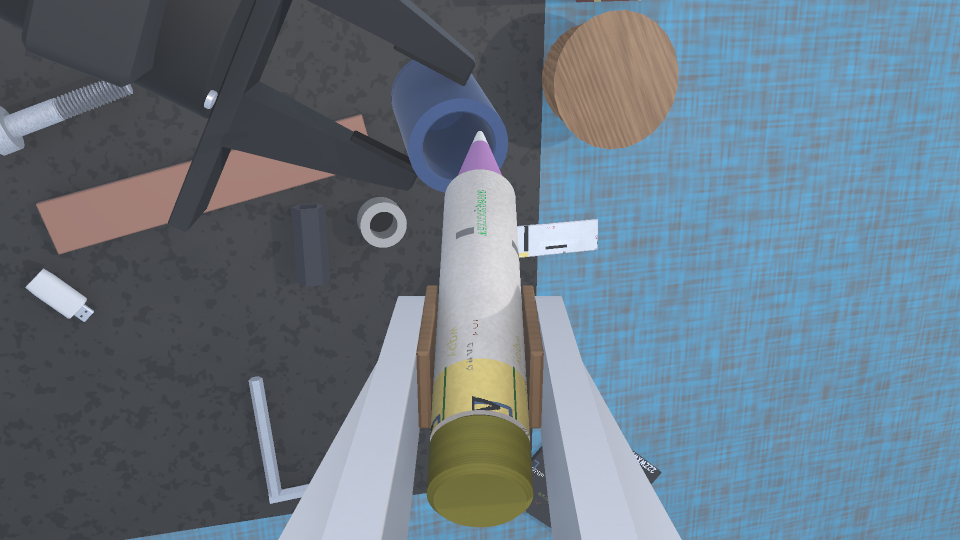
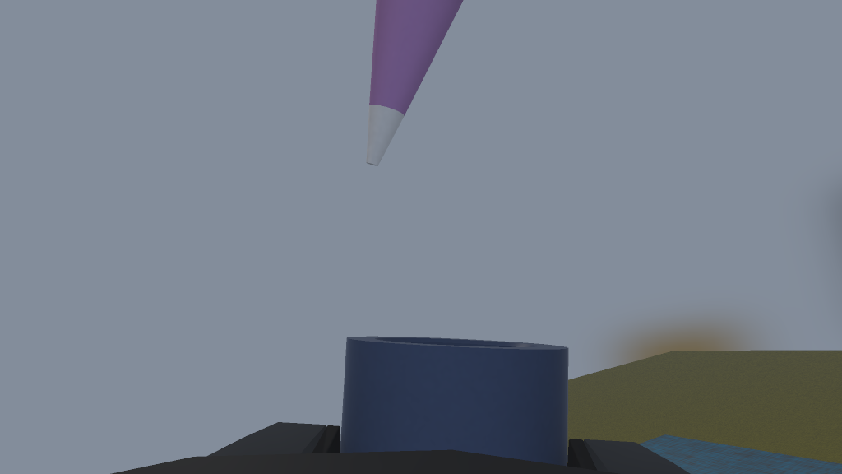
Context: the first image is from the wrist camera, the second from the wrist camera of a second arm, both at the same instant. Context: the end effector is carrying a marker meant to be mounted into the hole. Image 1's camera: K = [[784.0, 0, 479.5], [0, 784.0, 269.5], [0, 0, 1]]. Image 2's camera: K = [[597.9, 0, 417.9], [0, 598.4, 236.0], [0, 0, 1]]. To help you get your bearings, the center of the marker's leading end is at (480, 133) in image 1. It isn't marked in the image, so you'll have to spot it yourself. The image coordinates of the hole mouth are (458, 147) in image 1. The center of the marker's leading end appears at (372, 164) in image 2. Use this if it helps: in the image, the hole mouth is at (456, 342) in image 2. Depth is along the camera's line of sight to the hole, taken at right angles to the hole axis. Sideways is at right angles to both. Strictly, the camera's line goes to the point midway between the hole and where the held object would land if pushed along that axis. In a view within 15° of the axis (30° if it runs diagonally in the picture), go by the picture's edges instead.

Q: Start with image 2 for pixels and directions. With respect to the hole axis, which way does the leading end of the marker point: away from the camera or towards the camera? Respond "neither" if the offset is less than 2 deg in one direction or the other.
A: Away
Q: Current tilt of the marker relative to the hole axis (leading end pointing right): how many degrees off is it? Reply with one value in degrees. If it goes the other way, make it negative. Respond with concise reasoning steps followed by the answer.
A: Leading end at (372, 164)
20 mm back along its center line: (413, 12)
If it were straight, that would be at (380, 15)
The difference has a component of 34.4 px right
At about 7.74 px/mm, that's 34.4 / 7.74 = 4.4 mm
Its back end leans asin(4.4 / 20) = 13° that way, so its leading end points left
So: -13
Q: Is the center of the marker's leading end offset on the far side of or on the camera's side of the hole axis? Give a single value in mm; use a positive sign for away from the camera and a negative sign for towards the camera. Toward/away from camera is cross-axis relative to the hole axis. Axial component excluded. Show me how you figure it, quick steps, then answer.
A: Image 2: leading end at (372, 164), hole at (456, 342)
Image 1: leading end at (480, 133), hole at (458, 147)
Let g be the gap along the axis, d the offset away from image 2's camera, and s the offset to the right in image 2
s ≈ -11.7 mm
In image 2 it looks 21.7 mm out along the axis: 1.0 g + 0.04 d = 21.7
In image 1 it looks 6.1 mm across the axis (right is positive): 0.67 d - 0.74 s = 6.1
Solving: g = 21.9 mm, d = -3.8 mm
So: -3.8
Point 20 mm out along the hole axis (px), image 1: (473, 176)
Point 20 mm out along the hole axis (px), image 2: (461, 189)
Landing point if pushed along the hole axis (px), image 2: (362, 339)
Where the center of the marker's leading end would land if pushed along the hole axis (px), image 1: (463, 104)
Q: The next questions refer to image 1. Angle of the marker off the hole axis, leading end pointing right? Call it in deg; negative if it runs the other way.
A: +14
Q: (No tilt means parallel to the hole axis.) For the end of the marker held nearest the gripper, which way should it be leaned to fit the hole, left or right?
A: right
